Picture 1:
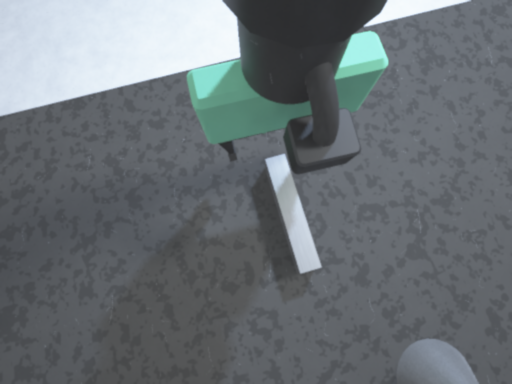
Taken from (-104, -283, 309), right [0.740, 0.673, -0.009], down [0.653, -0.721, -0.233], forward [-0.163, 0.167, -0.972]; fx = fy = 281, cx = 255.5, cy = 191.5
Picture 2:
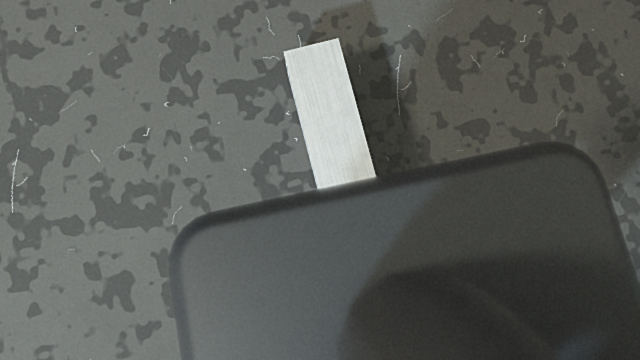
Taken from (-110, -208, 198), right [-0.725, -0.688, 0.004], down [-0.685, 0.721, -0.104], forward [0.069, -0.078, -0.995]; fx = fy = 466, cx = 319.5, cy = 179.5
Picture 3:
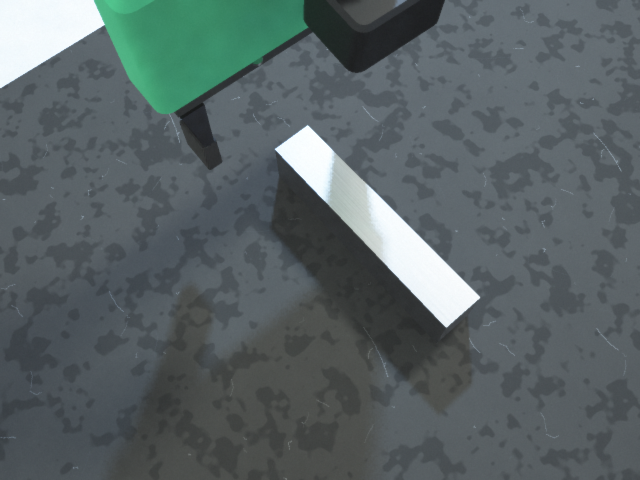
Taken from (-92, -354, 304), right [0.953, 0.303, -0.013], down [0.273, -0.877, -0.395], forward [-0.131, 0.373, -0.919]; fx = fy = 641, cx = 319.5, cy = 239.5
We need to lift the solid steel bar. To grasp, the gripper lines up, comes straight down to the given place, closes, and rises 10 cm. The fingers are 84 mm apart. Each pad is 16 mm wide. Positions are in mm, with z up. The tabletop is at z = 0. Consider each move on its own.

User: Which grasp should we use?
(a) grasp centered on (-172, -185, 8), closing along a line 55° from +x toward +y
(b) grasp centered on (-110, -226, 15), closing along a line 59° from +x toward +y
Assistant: (b)

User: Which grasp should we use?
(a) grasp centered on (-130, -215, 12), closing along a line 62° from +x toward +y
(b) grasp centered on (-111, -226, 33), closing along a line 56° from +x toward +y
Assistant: (a)

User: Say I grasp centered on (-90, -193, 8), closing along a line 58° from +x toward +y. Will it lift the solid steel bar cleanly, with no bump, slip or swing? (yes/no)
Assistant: no

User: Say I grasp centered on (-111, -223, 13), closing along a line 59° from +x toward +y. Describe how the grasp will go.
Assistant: It's held firmly, and lifts cleanly.

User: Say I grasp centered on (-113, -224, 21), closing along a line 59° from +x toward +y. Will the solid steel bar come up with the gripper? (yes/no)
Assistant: yes

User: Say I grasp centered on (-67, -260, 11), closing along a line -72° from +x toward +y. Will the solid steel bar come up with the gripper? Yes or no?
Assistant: No
